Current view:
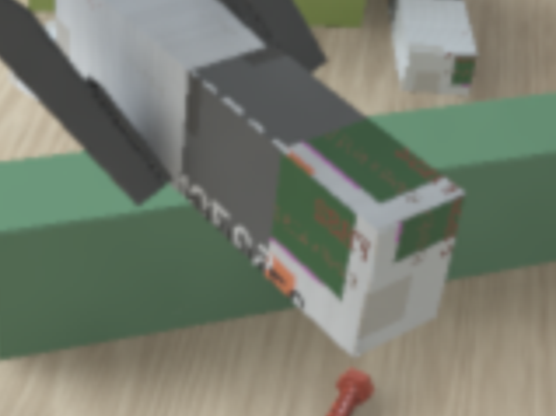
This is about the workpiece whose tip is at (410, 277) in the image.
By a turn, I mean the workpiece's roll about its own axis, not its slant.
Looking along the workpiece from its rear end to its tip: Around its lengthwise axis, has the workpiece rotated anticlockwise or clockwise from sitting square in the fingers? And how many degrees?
Anticlockwise, 31°
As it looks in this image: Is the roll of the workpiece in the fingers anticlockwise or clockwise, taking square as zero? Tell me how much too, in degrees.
Clockwise, 31°
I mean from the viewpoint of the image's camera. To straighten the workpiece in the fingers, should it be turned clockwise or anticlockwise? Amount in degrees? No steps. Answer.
Anticlockwise, 31°
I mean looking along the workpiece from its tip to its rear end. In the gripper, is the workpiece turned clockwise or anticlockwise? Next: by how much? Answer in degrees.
Clockwise, 31°
